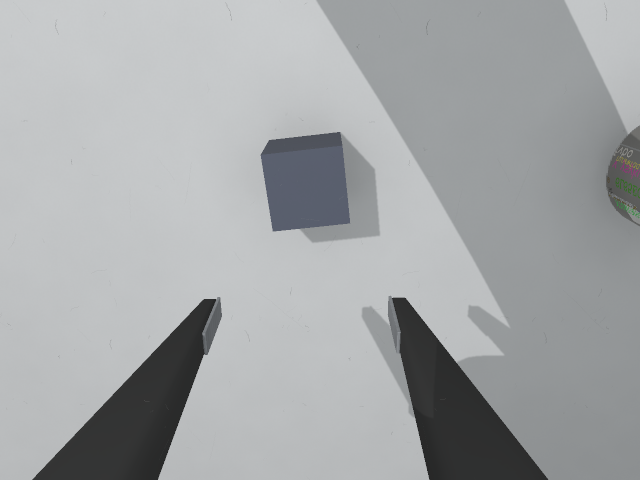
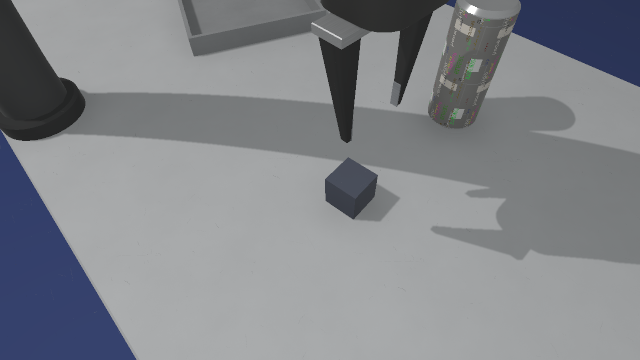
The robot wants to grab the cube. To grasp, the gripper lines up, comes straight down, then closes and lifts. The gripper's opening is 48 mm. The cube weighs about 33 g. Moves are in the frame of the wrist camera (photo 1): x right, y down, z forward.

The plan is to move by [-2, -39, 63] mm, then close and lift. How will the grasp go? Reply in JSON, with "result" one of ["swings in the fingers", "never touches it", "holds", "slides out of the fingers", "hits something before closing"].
{"result": "never touches it"}

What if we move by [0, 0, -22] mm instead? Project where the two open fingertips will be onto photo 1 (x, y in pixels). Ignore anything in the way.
[204, 318] and [399, 316]

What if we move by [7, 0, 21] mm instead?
[255, 298] and [401, 297]

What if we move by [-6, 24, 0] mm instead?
[201, 388] and [367, 387]

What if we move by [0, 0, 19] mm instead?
[231, 299] and [379, 297]

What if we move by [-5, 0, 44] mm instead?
[229, 291] and [357, 290]

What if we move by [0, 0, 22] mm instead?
[234, 298] and [379, 296]

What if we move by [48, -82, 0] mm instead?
[389, 21] and [556, 19]

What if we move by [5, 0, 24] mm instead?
[251, 297] and [394, 296]
